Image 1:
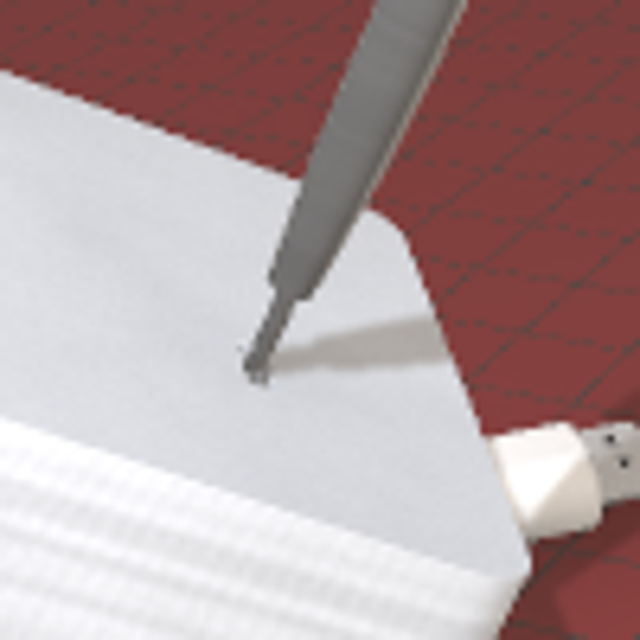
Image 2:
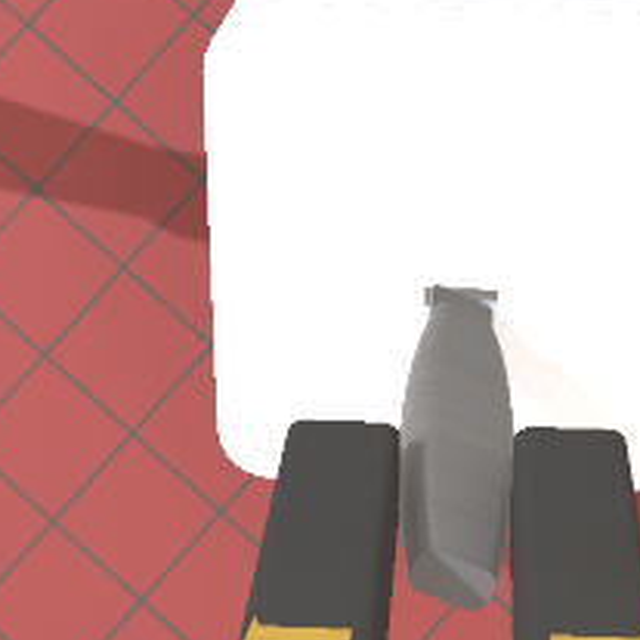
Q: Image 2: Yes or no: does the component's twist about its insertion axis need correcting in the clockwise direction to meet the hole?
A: No
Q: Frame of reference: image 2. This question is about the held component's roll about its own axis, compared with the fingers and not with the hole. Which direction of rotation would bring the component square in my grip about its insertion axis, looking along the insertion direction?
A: Counterclockwise
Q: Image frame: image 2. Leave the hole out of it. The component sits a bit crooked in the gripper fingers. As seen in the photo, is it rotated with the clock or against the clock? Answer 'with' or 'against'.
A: with
